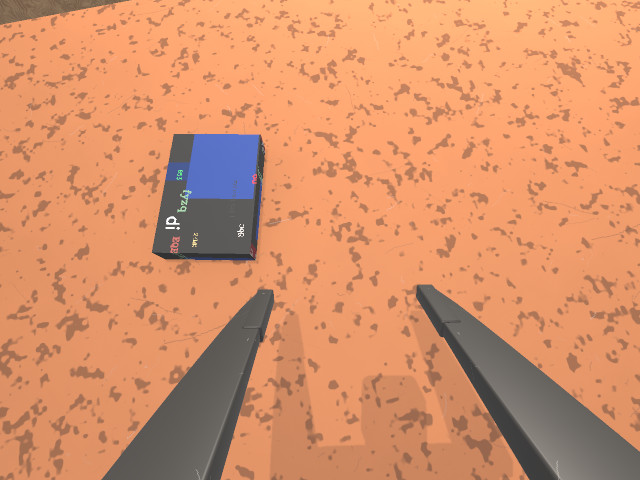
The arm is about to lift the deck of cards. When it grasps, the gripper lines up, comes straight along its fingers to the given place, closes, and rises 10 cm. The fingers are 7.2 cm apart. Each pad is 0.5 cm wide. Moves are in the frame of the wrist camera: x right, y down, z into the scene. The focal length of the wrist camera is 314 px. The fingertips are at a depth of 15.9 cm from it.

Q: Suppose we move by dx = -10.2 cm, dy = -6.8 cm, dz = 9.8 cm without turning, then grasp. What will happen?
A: A finger hits the deck of cards on the way in.

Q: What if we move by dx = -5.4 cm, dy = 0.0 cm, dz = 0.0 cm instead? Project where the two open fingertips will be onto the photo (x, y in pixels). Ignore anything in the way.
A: (167, 295) and (308, 291)

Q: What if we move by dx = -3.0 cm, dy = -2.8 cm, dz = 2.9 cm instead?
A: (231, 239) and (351, 236)

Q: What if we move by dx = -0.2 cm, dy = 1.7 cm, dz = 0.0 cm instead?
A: (270, 328) and (412, 324)

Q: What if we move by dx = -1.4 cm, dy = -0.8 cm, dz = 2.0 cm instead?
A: (253, 275) and (379, 271)

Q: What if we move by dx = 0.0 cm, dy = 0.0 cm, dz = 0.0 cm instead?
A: (273, 295) and (415, 291)

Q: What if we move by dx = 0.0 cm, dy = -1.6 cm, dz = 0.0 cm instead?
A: (274, 263) and (416, 258)

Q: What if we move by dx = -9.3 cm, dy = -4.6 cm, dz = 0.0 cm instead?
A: (90, 205) and (231, 200)
